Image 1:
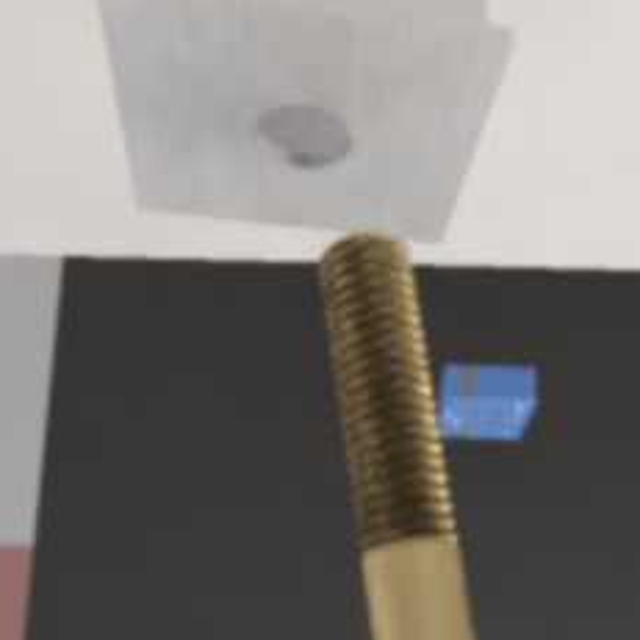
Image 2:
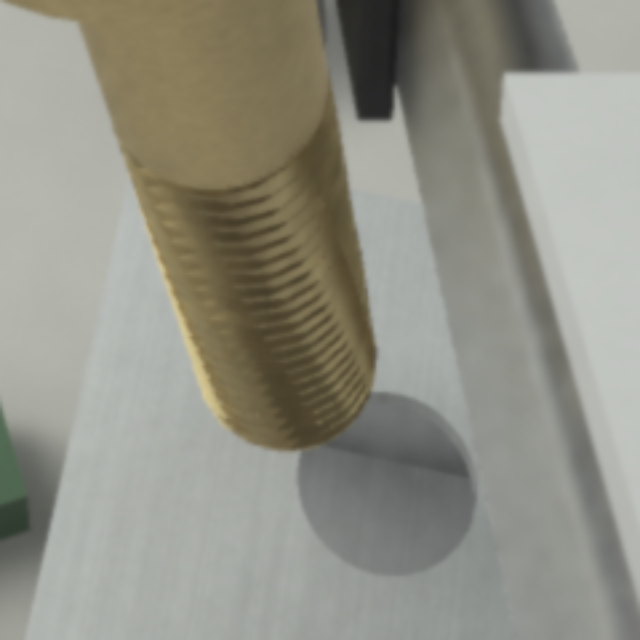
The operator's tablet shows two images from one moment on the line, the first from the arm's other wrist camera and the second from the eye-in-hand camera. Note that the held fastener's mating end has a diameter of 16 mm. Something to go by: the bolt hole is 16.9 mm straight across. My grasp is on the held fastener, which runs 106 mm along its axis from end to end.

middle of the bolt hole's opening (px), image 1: [303, 138]
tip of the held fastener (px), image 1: [363, 255]
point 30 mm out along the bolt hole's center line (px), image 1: [297, 295]
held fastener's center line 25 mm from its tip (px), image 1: [384, 389]
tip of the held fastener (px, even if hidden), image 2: [288, 364]
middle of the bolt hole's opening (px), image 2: [387, 481]
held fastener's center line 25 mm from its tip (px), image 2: [259, 249]
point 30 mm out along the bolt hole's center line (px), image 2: [423, 367]
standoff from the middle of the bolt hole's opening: 20.4 mm
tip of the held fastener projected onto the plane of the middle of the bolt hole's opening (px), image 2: [274, 442]
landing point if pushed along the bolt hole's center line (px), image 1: [365, 151]
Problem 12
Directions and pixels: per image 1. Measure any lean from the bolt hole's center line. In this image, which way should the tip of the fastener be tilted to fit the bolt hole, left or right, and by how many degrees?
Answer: Right, 9.1 degrees
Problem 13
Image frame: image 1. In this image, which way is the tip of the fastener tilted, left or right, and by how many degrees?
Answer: Left, 9.1 degrees
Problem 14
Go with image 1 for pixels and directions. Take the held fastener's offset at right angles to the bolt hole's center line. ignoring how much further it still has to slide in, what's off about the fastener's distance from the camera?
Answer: it's too far
